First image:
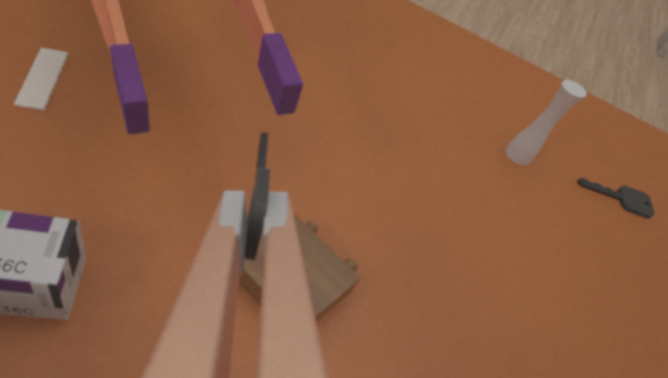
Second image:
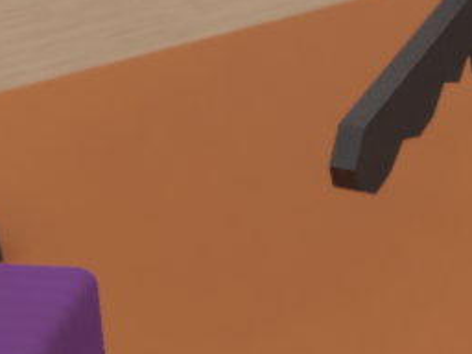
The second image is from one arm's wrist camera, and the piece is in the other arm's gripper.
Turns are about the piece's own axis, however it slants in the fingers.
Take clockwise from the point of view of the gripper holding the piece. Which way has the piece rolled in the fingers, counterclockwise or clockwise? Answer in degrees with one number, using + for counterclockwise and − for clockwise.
-12

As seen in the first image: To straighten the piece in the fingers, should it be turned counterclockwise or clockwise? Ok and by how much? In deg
12° counterclockwise

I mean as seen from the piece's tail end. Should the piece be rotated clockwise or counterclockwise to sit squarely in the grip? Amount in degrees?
12° counterclockwise

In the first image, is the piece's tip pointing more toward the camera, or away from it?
away
